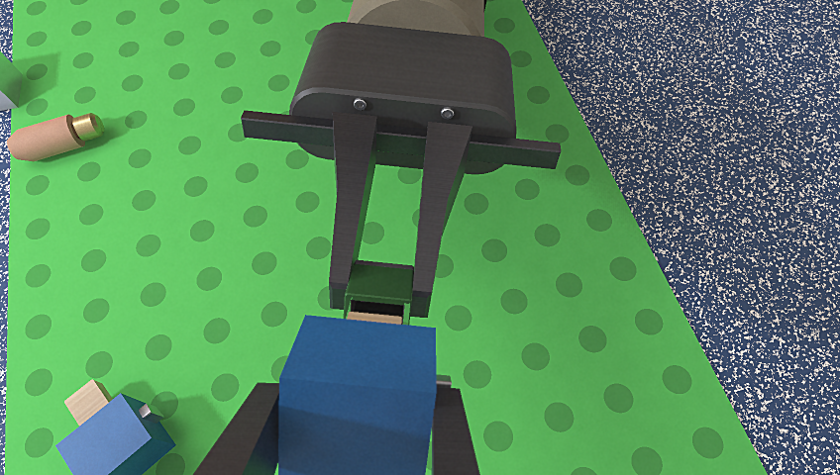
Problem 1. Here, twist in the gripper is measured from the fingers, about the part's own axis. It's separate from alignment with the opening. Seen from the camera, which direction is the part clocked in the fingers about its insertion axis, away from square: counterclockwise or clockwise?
clockwise

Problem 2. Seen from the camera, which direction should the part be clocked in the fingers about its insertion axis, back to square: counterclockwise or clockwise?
counterclockwise

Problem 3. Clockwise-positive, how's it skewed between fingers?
+5°
